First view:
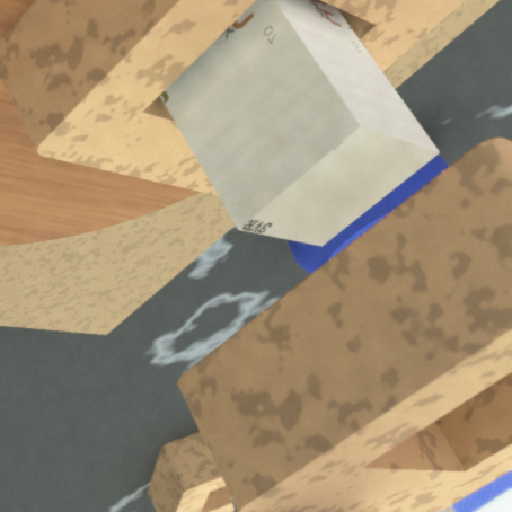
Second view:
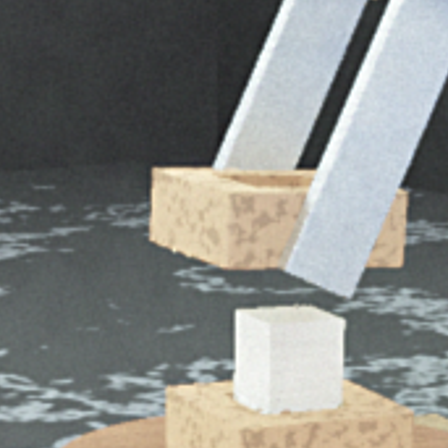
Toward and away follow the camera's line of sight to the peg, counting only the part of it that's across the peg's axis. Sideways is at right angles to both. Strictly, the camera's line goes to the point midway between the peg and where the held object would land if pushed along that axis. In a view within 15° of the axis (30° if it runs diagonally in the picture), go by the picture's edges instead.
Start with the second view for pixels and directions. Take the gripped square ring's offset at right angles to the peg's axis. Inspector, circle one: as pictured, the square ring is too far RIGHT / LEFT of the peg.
Left

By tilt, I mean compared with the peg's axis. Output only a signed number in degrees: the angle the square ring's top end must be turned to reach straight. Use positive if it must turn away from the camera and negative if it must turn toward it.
-2

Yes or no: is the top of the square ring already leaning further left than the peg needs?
no

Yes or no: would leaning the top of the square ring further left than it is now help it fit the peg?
yes

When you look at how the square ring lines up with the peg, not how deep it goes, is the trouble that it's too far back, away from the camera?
No

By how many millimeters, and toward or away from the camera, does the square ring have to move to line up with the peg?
2.0 mm away from the camera.
